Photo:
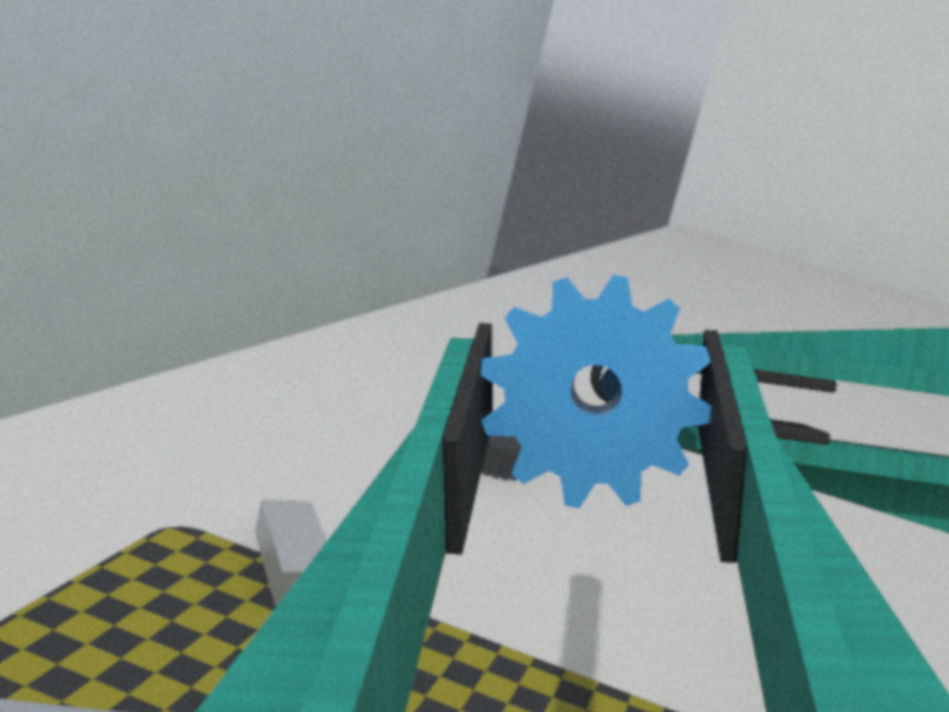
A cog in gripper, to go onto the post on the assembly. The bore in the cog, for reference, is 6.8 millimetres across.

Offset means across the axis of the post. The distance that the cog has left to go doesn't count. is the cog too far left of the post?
yes

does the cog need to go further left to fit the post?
no

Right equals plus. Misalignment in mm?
-3.7 mm
